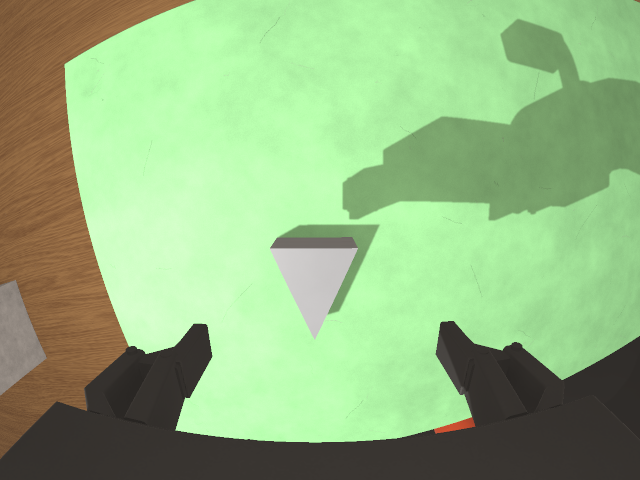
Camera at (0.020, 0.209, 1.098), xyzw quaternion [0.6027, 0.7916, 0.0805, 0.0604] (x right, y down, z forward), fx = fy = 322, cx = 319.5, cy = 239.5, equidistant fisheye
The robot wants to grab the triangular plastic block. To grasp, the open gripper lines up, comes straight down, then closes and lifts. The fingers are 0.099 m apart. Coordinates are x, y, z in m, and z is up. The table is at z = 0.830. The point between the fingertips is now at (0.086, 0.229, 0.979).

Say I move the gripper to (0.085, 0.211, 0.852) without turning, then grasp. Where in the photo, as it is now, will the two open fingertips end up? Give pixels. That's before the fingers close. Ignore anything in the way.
(239, 256) and (363, 255)

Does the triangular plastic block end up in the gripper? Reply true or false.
true

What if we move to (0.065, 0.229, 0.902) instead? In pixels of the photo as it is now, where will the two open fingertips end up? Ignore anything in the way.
(253, 253) and (408, 252)

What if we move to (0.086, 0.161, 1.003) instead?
(56, 311) and (276, 330)
